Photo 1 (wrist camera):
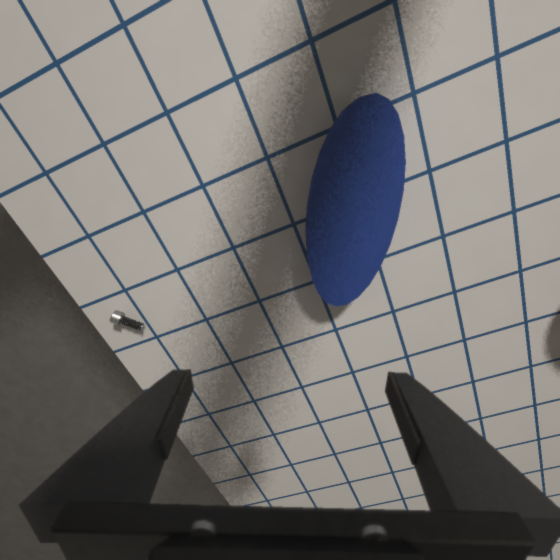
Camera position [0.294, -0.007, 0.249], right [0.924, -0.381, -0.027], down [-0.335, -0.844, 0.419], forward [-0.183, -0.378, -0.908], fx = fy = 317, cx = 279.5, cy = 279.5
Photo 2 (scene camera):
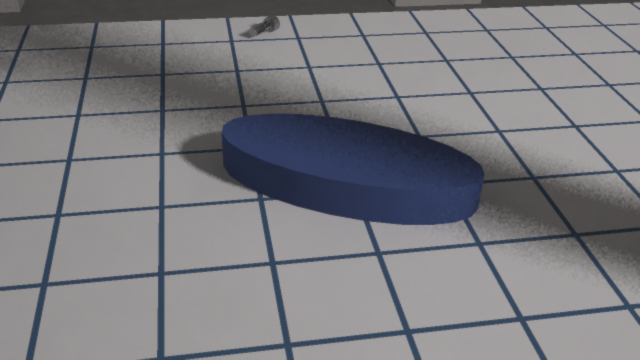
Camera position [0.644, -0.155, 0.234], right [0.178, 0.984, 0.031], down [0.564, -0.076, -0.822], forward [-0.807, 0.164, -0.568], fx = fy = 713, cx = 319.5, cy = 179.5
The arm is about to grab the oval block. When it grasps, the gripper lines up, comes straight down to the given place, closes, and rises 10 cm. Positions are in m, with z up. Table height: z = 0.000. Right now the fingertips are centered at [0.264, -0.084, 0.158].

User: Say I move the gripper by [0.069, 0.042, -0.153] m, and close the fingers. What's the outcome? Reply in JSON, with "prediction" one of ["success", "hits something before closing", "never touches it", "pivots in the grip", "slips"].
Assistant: {"prediction": "success"}

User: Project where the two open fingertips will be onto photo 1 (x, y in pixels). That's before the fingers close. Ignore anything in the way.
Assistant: [307, 160] and [407, 159]

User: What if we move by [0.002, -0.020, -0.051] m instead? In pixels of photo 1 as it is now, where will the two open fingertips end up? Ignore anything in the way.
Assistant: [239, 338] and [372, 339]

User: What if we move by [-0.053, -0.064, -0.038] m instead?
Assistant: [183, 437] and [304, 439]

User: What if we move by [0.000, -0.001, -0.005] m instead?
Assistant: [197, 370] and [382, 372]

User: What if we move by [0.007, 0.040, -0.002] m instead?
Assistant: [153, 277] and [374, 278]
